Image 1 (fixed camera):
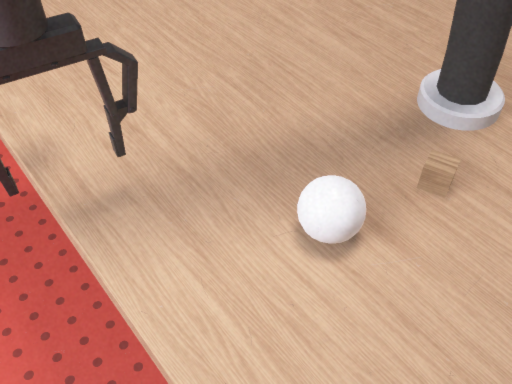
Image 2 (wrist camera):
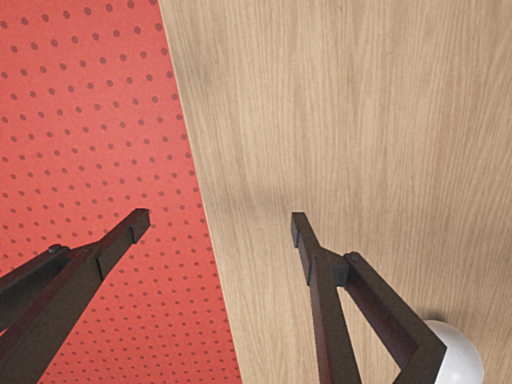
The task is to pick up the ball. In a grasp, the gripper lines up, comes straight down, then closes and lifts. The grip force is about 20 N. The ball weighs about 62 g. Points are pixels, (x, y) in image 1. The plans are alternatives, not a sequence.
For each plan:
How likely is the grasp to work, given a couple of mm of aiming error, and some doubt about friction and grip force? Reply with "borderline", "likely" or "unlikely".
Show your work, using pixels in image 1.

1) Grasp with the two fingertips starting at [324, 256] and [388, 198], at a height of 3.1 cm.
Way in: clear.
The fingers overlap it by 1.6 cm from their tips.
They meet a corner or a slope.
That's too steep for friction to hold.
Answer: unlikely

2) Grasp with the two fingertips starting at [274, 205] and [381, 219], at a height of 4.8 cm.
Way in: clear.
The fingers overlap it by 0.6 cm from their tips.
They meet a corner or a slope.
That's too steep for friction to hold.
Answer: unlikely

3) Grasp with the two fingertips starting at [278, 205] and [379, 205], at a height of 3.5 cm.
Way in: clear.
The fingers overlap it by 2.4 cm from their tips.
Width at the pads: 5.6 cm
Once gripped, the pads press on it about 10° from head-on.
Weight: about 62 g
Center of mass: [331, 209], 0.1 cm horizontally from the middle of where it's gripped
The pads can hold that.
Answer: likely
